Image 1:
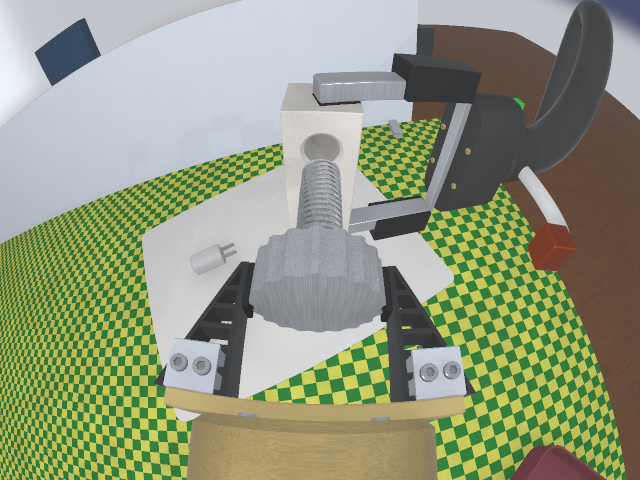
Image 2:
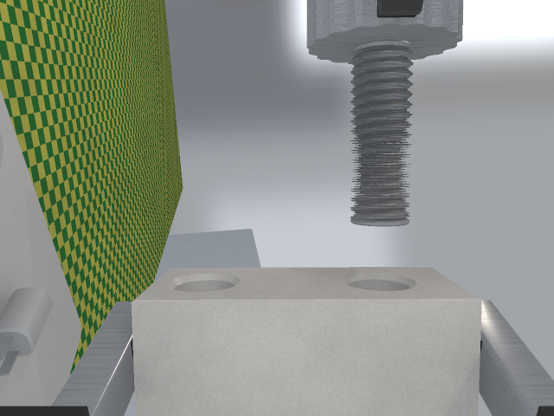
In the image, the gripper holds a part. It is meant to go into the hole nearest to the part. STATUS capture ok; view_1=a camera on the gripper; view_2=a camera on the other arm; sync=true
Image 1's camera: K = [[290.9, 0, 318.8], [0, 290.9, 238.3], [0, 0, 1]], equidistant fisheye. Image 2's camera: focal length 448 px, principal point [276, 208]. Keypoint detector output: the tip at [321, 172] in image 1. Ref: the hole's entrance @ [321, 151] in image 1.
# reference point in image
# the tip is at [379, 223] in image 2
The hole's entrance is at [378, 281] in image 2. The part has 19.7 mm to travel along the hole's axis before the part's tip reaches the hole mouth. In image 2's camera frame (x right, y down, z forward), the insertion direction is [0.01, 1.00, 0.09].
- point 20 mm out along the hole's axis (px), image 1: [321, 173]
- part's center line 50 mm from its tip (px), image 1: [318, 252]
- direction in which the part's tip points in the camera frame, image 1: [0.02, -0.78, 0.62]
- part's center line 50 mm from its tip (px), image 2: [381, 69]
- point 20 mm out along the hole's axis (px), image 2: [379, 222]
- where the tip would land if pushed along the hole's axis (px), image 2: [378, 281]
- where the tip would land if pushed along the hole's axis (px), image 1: [321, 151]
